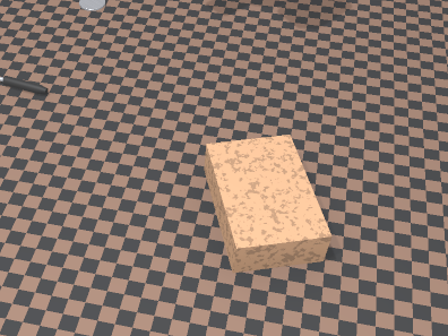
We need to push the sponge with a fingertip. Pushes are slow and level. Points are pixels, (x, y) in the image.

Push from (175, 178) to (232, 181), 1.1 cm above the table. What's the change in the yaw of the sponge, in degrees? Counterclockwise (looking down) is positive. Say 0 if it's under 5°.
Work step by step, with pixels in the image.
In the image, it goes mostly right.
The center of mass is at (262, 200).
The push's line passes above the center of mass.
Pushing right, above the center of mass, turns it clockwise.
Answer: -18
